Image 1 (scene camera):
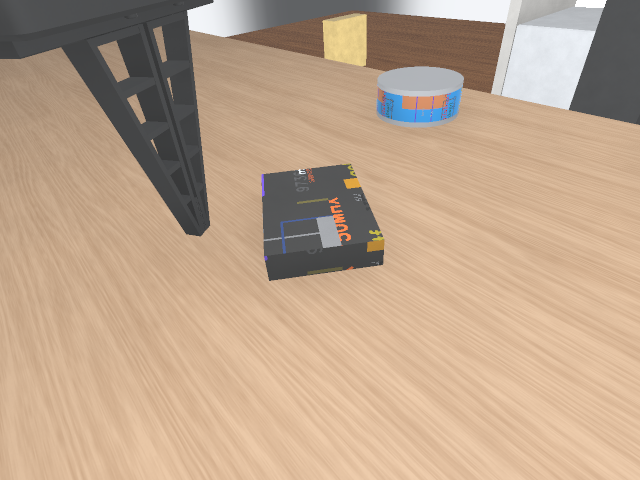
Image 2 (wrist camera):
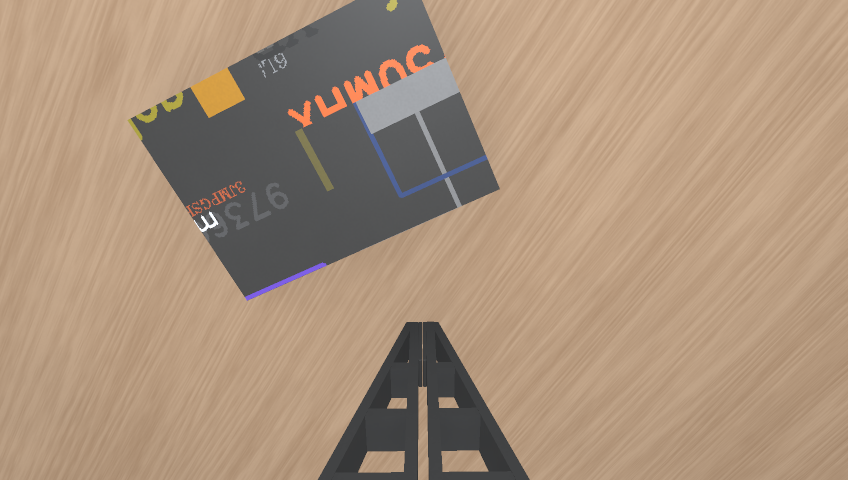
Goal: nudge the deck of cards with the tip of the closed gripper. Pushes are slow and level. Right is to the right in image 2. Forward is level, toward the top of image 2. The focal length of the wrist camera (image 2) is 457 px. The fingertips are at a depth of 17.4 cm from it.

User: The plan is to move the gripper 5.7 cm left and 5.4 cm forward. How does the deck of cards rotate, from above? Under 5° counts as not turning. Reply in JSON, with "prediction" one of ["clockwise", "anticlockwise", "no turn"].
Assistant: {"prediction": "clockwise"}

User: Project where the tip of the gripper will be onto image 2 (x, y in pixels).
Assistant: (253, 196)
